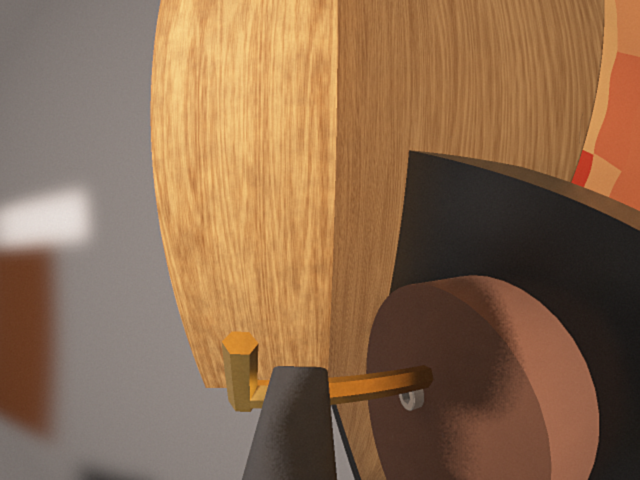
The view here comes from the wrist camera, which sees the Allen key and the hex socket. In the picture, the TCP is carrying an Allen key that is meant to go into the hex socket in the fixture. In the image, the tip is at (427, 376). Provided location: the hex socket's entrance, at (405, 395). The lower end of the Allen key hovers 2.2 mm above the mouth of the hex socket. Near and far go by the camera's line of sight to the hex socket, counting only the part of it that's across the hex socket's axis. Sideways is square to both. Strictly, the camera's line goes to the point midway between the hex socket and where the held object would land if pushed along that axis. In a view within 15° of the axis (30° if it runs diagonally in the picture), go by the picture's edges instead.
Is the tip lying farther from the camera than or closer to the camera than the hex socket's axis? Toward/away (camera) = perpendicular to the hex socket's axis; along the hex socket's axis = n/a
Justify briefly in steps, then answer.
Tip at (427, 376), hex socket at (405, 395)
Gap along the axis ≈ 2.2 mm
Pushed straight in, it lands at (433, 374)
Its miss has a component of 32.2 px closer to the camera
Scale that way ≈ 1.41 px/mm
Offset = 32.2 / 1.41 = 22.8 mm
=> closer
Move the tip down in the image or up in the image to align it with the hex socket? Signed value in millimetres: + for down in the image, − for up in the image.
4.0
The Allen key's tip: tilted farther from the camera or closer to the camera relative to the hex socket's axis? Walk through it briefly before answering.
If it were straight, the Allen key would be seen about 60° from end-on
It's seen about 54° from end-on
Its tail end leans 60 - 54 = 6° closer to the camera, so its tip points farther from the camera
=> farther
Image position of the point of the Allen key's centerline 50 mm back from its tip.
(242, 393)
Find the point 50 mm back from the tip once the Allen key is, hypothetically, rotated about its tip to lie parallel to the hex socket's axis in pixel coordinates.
(245, 407)
